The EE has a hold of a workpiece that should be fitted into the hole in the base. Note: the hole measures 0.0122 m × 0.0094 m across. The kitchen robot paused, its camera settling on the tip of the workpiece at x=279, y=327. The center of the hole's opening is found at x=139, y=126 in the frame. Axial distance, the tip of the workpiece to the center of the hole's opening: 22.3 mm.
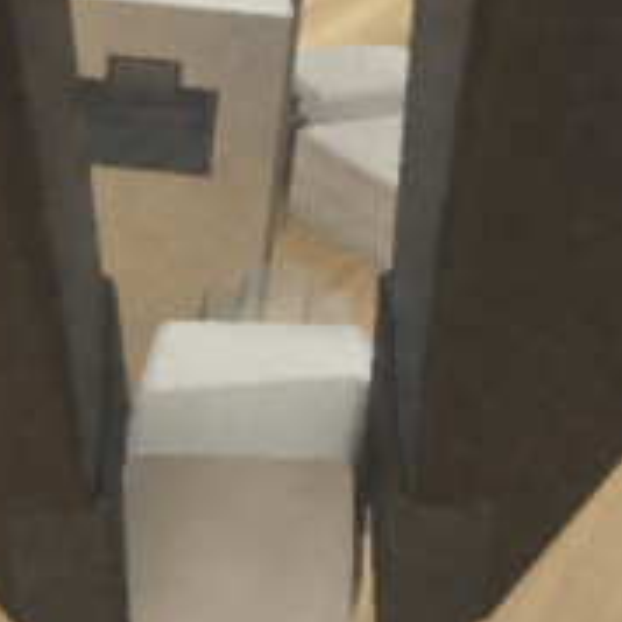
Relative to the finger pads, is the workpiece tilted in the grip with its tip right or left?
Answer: Right

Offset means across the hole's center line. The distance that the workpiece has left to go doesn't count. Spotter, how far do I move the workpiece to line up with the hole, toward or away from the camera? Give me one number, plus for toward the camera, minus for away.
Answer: +7.9 mm

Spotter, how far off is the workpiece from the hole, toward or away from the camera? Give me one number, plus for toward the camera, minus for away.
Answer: -7.9 mm

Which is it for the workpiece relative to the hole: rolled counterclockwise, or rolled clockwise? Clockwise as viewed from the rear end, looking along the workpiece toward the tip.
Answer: Counterclockwise

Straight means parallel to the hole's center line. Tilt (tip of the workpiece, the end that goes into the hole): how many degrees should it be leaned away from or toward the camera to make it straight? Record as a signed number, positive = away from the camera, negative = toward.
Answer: -3°

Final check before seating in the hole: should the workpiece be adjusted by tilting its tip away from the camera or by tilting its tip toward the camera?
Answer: It should be adjusted by tilting its tip 3° toward the camera.

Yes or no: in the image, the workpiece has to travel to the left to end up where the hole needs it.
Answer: Yes

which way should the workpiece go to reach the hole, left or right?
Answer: left

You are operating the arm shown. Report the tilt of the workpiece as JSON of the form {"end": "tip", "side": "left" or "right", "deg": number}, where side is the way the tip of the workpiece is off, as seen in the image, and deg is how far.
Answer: {"end": "tip", "side": "right", "deg": 6}

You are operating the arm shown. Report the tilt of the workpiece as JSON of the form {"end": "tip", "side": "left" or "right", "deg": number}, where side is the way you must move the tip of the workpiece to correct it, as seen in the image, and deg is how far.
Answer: {"end": "tip", "side": "left", "deg": 6}
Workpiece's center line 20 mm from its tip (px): x=258, y=443
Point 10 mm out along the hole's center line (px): x=134, y=170
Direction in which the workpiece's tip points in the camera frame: [0.07, -0.46, 0.89]
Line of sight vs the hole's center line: 21°
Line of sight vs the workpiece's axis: 24°
